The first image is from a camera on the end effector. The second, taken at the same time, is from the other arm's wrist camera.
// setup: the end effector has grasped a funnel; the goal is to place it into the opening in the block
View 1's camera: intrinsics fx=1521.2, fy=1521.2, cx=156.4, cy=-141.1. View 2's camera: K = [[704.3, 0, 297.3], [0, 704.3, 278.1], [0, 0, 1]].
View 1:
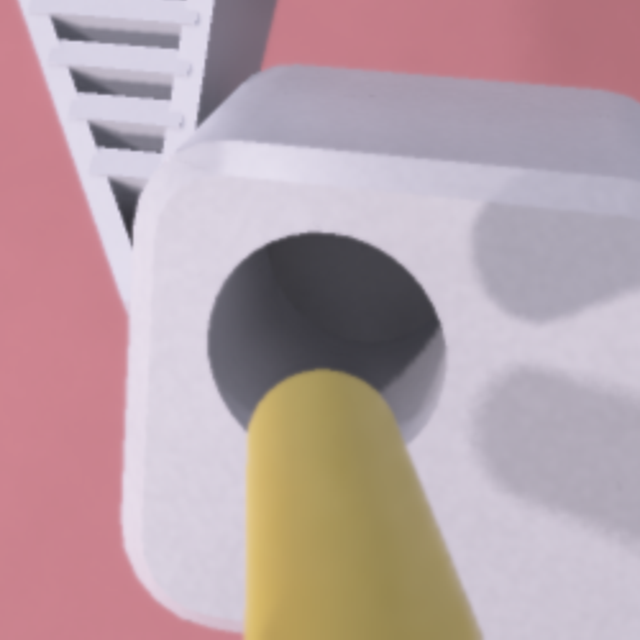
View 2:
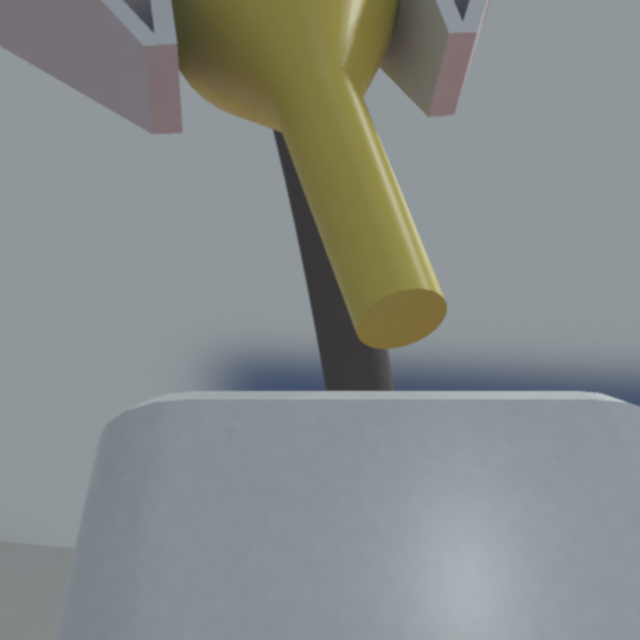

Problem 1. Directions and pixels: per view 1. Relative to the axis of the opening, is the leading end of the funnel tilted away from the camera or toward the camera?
away
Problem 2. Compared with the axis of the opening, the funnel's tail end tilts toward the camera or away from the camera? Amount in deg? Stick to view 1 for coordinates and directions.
toward, 4.5°
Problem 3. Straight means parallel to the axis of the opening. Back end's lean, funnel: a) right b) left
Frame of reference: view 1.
a
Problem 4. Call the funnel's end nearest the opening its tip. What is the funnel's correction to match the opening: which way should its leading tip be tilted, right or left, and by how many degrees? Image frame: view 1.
Right, 11.0 degrees
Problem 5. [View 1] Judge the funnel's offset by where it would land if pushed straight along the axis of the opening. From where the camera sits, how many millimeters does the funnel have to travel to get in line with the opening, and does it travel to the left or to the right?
1.9 mm, to the left
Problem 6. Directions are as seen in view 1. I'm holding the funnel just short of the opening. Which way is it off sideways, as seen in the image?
Right.
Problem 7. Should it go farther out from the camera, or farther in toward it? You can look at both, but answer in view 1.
Farther out from the camera, 0.7 mm.
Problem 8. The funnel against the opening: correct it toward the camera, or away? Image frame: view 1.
away
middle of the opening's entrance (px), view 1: [324, 351]
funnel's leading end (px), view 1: [323, 446]
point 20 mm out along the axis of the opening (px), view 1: [281, 471]
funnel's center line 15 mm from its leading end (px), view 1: [346, 567]
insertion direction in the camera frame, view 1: [0.24, -0.04, 0.97]
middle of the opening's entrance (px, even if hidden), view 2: [445, 471]
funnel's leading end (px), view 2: [401, 320]
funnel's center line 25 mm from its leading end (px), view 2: [340, 163]
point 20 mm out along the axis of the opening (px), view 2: [417, 293]
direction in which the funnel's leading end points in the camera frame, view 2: [0.20, 0.73, -0.65]
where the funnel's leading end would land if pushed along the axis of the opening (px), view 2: [421, 470]
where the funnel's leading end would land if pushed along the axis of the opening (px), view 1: [353, 351]
